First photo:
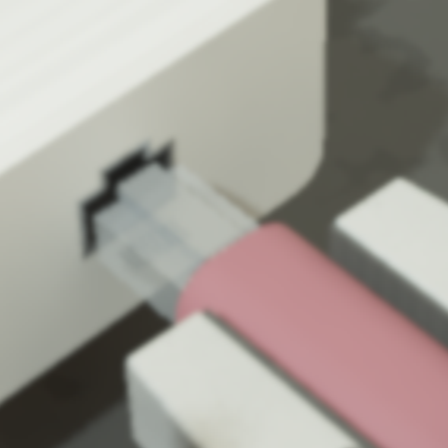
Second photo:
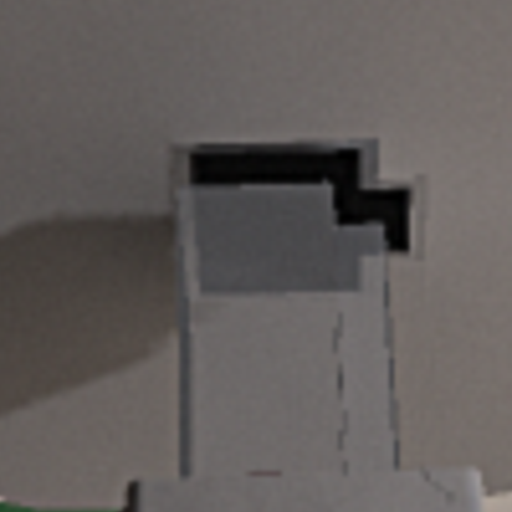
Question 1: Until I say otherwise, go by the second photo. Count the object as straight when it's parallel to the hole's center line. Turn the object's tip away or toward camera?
toward
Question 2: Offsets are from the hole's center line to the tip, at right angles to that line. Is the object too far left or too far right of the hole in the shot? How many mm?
Left, 0.9 mm
